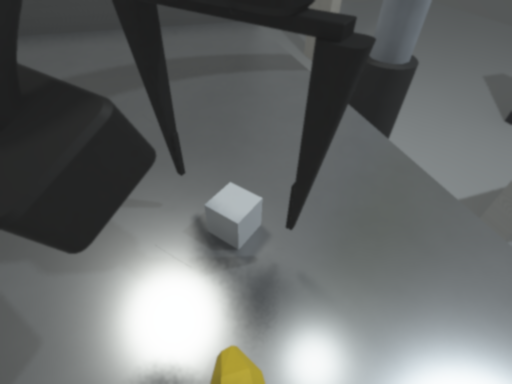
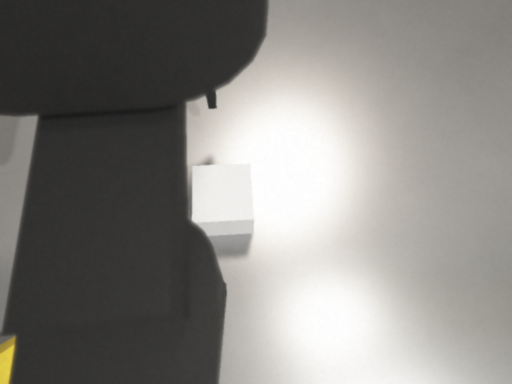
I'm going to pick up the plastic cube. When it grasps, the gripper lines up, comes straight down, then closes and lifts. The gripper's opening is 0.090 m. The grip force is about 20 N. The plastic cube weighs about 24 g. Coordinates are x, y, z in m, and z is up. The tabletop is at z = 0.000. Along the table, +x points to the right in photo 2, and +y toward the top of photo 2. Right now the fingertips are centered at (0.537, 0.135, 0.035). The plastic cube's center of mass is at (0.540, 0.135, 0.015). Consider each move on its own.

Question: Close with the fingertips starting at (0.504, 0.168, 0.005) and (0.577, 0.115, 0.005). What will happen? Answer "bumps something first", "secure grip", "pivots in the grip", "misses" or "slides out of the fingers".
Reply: slides out of the fingers

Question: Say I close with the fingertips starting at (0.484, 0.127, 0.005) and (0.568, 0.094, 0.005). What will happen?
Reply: The fingers miss it, and close on air.

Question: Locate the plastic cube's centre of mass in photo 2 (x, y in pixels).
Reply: (224, 201)
